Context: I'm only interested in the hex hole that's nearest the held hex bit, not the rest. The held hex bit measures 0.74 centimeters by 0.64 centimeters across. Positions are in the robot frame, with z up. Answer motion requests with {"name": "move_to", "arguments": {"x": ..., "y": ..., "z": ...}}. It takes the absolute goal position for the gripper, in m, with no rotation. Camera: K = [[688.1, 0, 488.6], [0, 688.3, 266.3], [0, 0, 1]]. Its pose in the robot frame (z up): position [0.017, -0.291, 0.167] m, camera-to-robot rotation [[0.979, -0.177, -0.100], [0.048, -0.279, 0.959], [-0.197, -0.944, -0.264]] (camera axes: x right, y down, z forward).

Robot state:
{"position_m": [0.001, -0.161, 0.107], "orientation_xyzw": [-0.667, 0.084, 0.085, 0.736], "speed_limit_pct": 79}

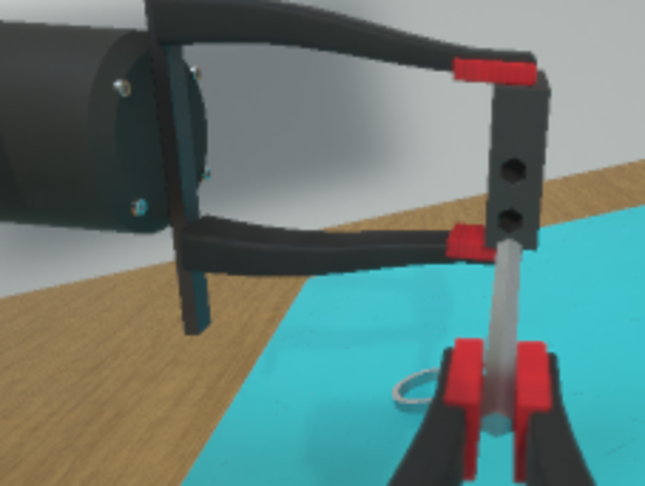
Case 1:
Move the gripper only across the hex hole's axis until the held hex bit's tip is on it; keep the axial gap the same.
{"name": "move_to", "arguments": {"x": 0.002, "y": -0.161, "z": 0.110}}

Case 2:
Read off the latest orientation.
[-0.667, 0.084, 0.085, 0.736]
